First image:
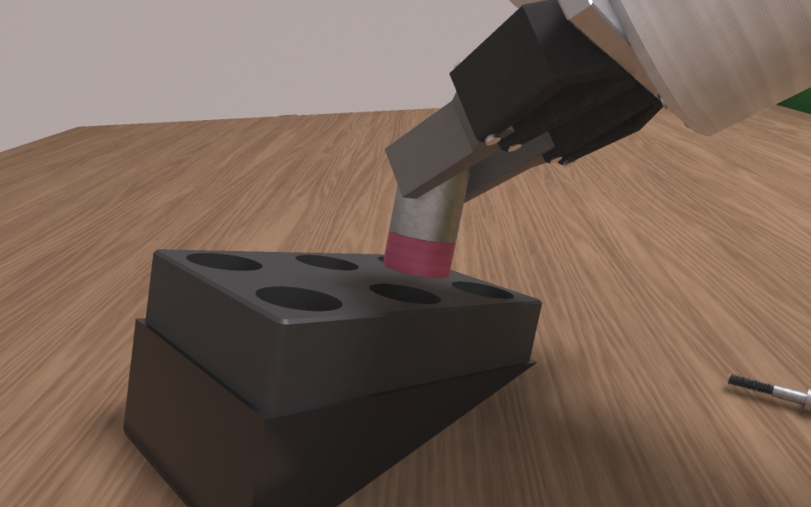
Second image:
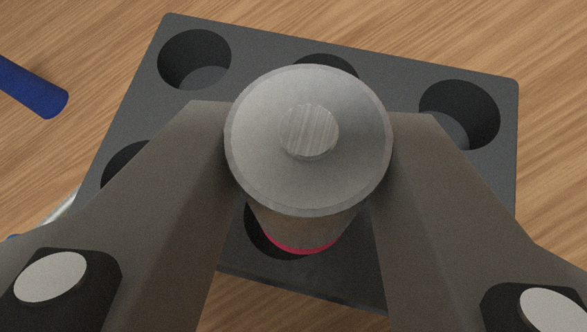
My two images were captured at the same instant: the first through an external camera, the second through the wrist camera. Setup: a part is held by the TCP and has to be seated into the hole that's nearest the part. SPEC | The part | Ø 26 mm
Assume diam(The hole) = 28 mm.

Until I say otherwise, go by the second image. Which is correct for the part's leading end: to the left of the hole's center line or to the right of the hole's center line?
right

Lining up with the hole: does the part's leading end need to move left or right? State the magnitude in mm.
4.6 mm left
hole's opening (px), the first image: [405, 293]
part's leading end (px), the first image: [415, 269]
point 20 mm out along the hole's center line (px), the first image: [414, 242]
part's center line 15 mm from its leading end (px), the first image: [423, 231]
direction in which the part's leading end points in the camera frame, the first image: [-0.18, 0.97, 0.15]
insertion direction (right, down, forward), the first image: [-0.18, 0.97, 0.15]
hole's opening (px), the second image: [288, 214]
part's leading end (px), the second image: [303, 208]
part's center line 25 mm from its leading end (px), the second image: [304, 182]
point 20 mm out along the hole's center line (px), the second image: [285, 197]
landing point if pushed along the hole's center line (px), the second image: [302, 215]
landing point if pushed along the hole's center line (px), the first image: [411, 292]

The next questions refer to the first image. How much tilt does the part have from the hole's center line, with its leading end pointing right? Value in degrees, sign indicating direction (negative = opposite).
0
